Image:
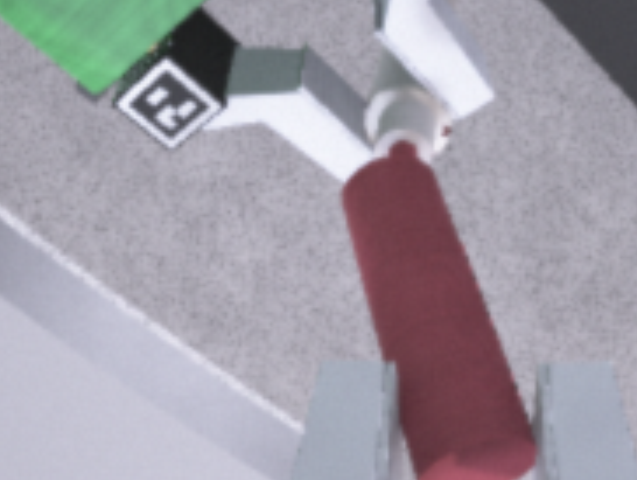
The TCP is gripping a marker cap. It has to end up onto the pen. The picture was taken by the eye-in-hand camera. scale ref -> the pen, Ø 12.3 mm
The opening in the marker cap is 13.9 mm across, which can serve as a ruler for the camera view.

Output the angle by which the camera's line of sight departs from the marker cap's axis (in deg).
45
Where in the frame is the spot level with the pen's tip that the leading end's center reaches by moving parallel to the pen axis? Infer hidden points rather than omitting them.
(396, 141)
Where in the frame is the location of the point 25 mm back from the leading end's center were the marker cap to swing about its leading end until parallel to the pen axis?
(374, 287)
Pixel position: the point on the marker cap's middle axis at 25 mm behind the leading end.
(426, 307)
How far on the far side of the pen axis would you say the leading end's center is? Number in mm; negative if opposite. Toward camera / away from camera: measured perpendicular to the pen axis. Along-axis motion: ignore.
-7
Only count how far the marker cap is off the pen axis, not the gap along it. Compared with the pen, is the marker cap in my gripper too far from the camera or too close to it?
It's too close to the camera.
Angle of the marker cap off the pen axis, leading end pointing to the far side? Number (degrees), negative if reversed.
-9
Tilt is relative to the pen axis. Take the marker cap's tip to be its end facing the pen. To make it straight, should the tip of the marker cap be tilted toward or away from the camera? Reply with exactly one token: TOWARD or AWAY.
AWAY
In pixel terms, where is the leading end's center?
(388, 190)
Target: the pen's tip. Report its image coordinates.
(400, 174)
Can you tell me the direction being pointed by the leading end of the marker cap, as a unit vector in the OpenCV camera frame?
[-0.27, -0.76, 0.59]
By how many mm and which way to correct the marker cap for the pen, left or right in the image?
2 mm right
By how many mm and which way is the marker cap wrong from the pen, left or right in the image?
2 mm left
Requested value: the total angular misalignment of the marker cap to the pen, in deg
20
